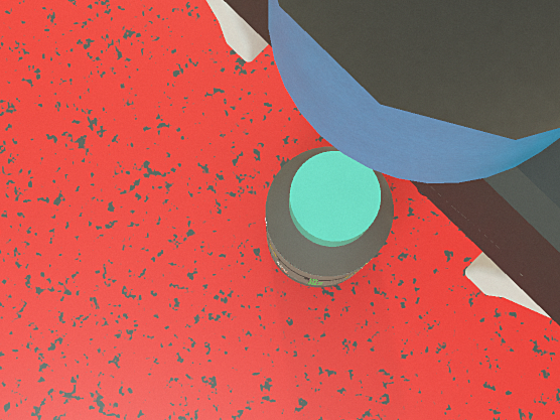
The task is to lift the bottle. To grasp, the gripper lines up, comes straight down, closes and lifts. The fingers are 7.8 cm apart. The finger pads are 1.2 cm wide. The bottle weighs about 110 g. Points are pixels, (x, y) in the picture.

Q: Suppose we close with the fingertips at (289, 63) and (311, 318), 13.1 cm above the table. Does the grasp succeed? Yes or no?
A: No
